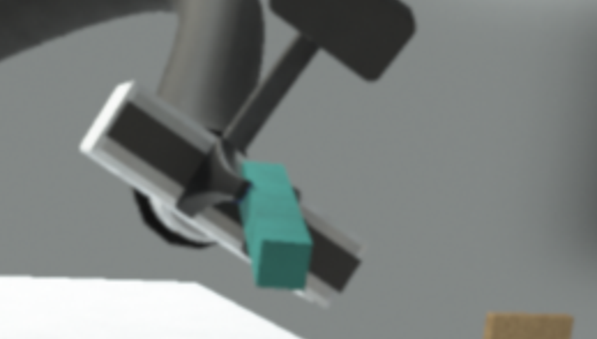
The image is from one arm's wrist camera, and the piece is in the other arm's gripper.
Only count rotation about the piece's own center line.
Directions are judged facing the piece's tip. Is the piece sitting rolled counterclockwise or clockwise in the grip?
Counterclockwise
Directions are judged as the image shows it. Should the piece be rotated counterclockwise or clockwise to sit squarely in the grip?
Clockwise
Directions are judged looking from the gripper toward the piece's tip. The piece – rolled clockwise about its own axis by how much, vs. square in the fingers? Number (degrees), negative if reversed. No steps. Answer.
+29
